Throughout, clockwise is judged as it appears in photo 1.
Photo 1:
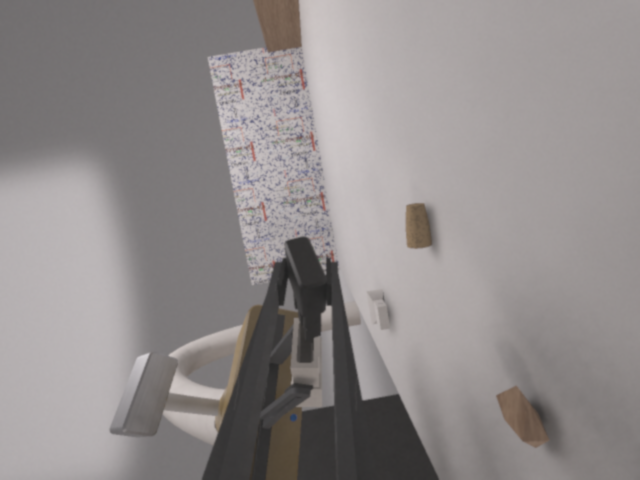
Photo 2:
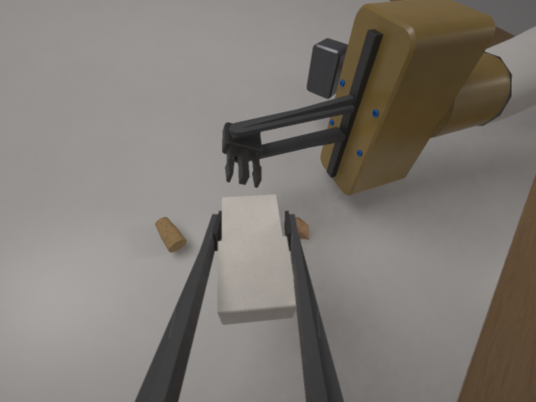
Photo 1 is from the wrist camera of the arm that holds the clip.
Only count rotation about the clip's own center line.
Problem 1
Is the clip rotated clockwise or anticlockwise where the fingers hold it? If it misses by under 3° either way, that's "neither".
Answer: Anticlockwise

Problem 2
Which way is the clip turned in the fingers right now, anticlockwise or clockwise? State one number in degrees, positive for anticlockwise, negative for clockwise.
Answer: 20

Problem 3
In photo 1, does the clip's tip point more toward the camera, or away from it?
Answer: Away
